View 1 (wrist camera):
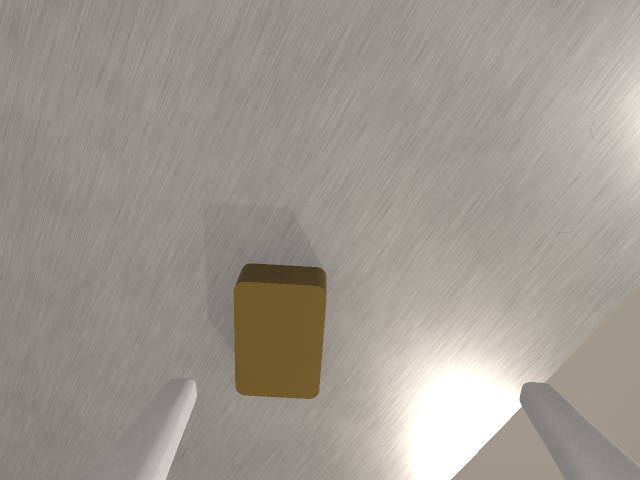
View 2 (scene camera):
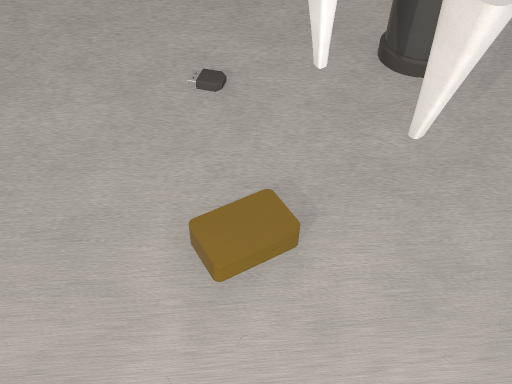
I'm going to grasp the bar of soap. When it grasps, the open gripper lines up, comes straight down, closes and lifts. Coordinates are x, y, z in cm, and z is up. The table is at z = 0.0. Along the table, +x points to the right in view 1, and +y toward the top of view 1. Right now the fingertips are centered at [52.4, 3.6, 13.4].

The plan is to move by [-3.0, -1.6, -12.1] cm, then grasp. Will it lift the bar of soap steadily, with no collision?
No.
